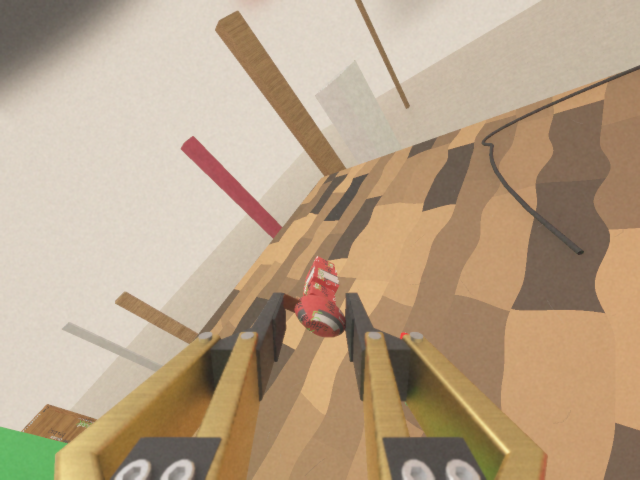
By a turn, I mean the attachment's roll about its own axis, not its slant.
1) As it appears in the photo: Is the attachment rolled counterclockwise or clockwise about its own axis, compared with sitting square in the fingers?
clockwise
